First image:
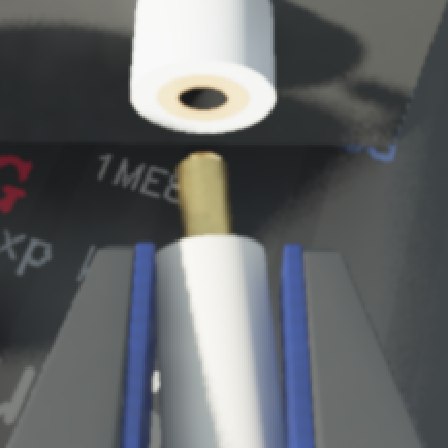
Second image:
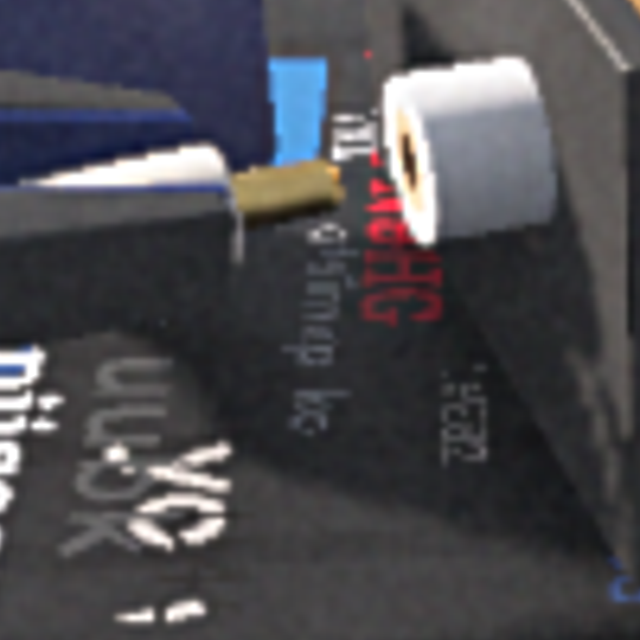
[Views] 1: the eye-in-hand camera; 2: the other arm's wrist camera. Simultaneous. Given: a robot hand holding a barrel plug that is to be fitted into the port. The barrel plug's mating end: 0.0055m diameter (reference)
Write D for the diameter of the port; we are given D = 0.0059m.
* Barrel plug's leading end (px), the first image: (201,161)
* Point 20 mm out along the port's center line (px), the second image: (199,195)
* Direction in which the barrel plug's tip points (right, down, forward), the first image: [-0.09, -0.84, 0.53]
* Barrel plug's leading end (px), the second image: (334,183)

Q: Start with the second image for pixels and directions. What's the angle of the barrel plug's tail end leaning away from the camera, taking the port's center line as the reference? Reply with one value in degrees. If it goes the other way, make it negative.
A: -5

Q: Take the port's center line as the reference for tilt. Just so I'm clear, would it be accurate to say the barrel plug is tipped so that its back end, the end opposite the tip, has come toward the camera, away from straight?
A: Yes
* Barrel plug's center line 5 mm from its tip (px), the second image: (283,194)
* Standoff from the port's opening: 7 mm

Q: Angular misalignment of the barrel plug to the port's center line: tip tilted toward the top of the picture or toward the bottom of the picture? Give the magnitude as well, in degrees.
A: Up, 2 deg
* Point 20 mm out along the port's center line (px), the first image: (199,270)
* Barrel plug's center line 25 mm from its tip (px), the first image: (220,399)
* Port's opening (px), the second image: (409,160)
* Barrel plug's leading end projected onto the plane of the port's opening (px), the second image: (409,170)
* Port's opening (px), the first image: (203,98)
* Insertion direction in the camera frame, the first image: [0.01, -0.85, 0.53]
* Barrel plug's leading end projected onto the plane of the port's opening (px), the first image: (202,103)

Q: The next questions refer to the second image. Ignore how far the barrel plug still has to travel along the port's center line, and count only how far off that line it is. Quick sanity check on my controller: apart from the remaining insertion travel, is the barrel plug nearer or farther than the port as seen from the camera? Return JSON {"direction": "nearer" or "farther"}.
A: {"direction": "farther"}

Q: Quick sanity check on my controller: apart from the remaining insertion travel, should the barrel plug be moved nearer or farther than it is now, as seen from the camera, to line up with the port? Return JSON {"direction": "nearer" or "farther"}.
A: {"direction": "nearer"}
